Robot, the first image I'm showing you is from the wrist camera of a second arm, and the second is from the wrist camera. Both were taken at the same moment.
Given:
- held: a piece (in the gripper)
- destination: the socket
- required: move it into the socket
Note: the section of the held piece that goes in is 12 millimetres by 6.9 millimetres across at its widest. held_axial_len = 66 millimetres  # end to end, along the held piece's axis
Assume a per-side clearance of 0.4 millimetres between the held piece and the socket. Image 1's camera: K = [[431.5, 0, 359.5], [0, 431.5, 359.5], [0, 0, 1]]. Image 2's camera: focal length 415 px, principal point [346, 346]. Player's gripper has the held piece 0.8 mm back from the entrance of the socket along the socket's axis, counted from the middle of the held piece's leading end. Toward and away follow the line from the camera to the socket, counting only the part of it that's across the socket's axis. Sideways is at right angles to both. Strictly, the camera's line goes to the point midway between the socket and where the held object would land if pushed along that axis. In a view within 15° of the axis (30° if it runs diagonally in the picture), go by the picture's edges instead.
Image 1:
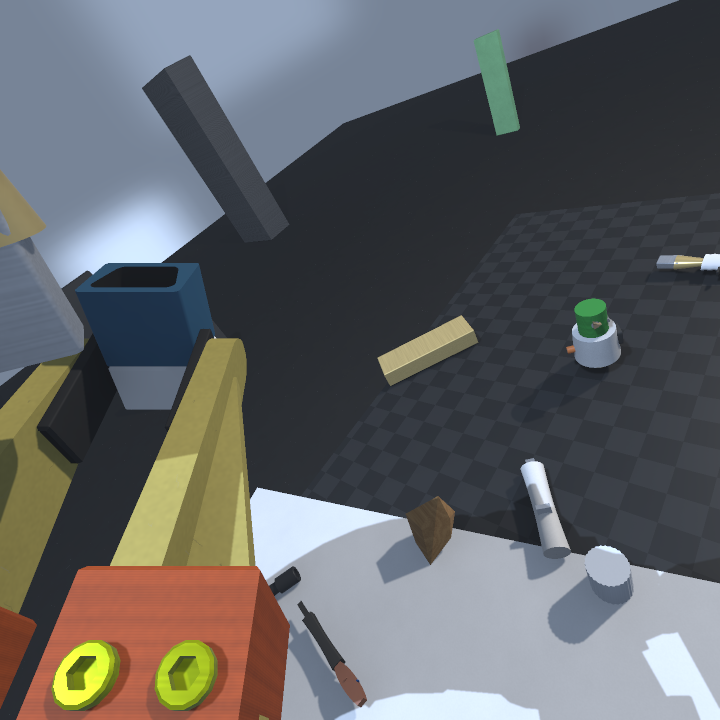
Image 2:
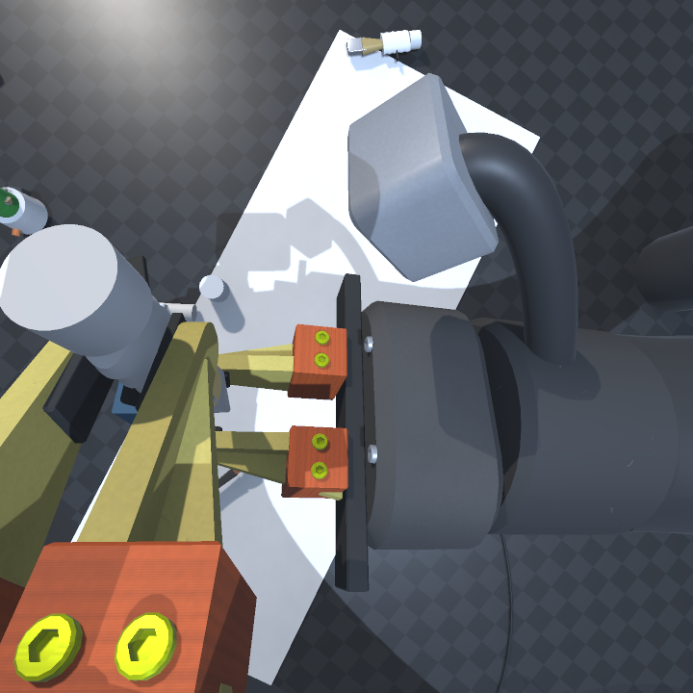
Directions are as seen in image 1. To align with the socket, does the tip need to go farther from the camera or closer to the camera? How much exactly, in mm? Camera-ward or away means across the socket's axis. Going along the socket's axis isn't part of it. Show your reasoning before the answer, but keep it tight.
Image 1: tip at [38, 350], socket at [140, 276]
Image 2: tip at [214, 393], socket at [137, 385]
Let g be the gap along the axis, d the offset away from image 1's camera, and s the offset to the right in image 1
s ≈ -14.6 mm
In image 1 it looks -5.9 mm out along the axis: 0.93 g + 0.38 d + 0.04 s = -5.9
In image 2 it looks -10.9 mm across the axis (down is positive): 0.95 d - 0.32 s = -10.9
Solving: g = 1.0 mm, d = -16.4 mm
Answer: farther, 16.4 mm
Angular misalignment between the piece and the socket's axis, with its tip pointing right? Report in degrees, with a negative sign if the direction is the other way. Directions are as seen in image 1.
+6
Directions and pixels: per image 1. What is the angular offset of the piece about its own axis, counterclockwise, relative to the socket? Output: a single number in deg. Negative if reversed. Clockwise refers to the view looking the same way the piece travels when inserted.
+15
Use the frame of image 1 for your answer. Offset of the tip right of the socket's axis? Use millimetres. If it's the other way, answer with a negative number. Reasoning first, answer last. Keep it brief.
Tip at [38, 350], socket at [140, 276]
Gap along the axis ≈ 0.8 mm
Pushed straight in, it lands at [41, 356]
Its miss has a component of 120.4 px left
Scale that way ≈ 8.26 px/mm
Offset = 120.4 / 8.26 = 14.6 mm
Answer: -14.6
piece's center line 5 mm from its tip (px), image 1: [11, 313]
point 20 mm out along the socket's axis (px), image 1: [94, 135]
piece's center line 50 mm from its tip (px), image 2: [124, 325]
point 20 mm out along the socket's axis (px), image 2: [99, 354]
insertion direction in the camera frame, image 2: [-0.01, 0.45, 0.89]
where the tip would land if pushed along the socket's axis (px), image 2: [215, 394]
